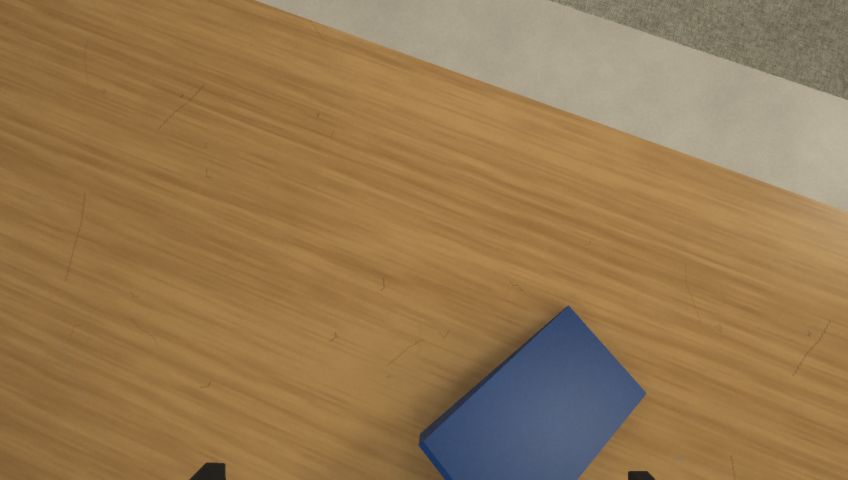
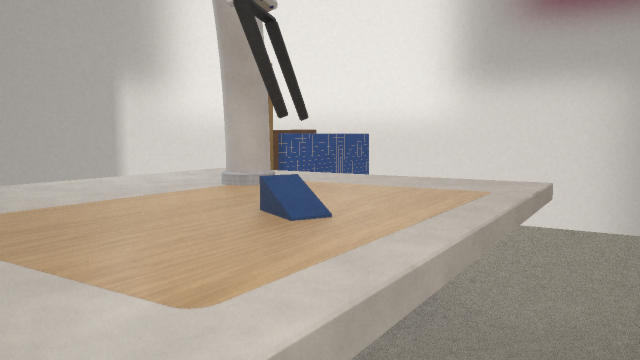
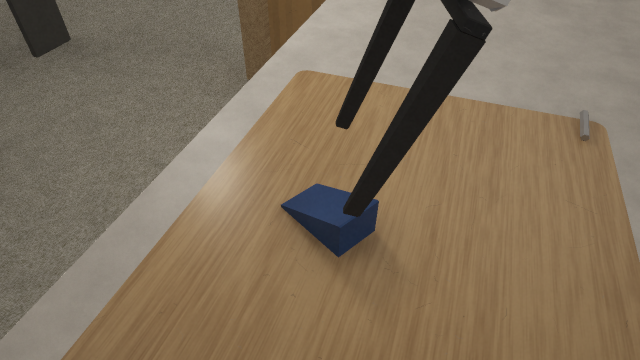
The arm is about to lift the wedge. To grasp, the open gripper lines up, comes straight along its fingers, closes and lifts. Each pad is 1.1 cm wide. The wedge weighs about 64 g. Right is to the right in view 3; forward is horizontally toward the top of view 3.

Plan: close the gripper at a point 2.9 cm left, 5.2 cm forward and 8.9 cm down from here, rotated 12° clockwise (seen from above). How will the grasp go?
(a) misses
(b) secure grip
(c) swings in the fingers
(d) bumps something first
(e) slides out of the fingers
e
